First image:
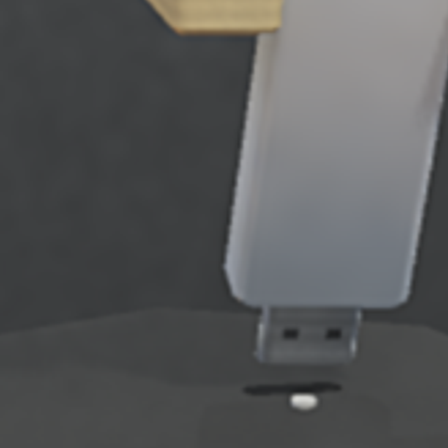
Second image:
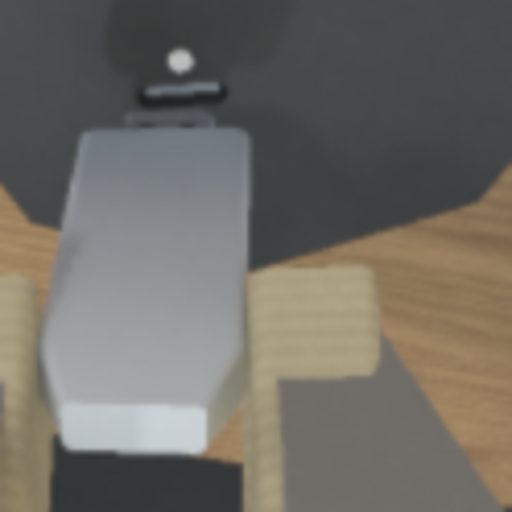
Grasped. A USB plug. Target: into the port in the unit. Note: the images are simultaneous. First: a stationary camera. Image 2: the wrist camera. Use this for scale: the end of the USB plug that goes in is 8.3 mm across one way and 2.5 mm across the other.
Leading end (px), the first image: [304, 358]
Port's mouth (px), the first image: [292, 388]
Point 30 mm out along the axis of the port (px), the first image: [301, 34]
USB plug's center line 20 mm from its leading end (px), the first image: [337, 151]
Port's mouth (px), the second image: [181, 95]
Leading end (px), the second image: [169, 122]
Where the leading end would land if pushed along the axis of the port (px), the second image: [169, 104]
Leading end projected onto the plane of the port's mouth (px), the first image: [303, 384]
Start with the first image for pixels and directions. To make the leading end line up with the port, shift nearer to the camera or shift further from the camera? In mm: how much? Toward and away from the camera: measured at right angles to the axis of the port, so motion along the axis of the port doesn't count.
1.2 mm nearer
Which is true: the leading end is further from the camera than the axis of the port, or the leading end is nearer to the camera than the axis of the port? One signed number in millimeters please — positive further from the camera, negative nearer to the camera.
+1.2
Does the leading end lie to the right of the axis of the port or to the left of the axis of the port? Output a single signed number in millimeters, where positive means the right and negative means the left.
+0.9
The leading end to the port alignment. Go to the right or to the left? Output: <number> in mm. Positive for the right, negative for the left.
-0.9
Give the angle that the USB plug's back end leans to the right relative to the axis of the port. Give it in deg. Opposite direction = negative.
+6
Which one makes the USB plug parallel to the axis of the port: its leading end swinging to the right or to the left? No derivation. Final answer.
Right
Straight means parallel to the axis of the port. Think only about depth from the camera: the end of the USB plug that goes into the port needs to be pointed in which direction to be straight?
Toward the camera
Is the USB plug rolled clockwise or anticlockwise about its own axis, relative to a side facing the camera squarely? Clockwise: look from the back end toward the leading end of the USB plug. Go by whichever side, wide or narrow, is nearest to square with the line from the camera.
Anticlockwise
